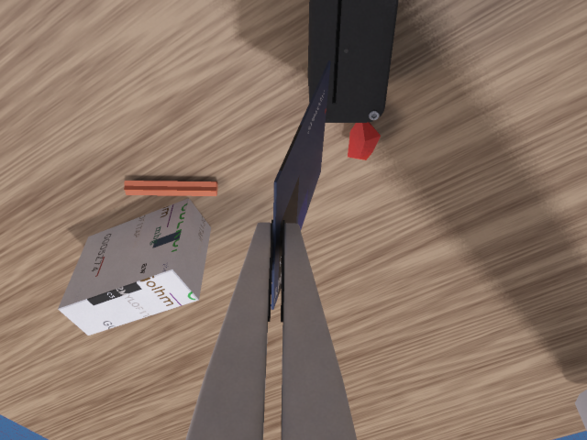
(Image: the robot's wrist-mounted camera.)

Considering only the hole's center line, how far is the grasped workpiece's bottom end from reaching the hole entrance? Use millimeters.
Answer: 38 mm
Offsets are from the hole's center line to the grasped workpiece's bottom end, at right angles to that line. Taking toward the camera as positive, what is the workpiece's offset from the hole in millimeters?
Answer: -14 mm
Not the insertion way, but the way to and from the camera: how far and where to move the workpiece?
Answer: 14 mm closer to the camera
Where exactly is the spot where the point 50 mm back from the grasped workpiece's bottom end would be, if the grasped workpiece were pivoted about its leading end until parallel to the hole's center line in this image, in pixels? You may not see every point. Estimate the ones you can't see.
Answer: (331, 191)
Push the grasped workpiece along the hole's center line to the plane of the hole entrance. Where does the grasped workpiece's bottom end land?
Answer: (320, 80)
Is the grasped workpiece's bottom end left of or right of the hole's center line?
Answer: left
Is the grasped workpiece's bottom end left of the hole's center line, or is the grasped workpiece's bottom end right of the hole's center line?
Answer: left
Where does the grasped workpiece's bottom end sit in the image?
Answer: (324, 120)
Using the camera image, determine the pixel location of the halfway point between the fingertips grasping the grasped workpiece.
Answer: (277, 234)
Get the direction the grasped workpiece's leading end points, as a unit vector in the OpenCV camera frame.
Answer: [0.23, -0.61, 0.76]
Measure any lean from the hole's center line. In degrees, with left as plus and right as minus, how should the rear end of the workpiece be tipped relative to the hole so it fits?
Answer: -13°
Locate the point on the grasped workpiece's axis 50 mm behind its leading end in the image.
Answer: (299, 186)
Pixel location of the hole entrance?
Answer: (337, 50)
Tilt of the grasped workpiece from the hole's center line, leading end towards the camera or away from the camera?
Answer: away
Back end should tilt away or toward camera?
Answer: away
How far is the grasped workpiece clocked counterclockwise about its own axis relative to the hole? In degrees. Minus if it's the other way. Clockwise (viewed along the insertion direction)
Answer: -2
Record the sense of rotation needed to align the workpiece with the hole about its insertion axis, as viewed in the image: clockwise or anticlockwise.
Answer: anticlockwise
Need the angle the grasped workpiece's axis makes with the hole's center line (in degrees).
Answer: 13°
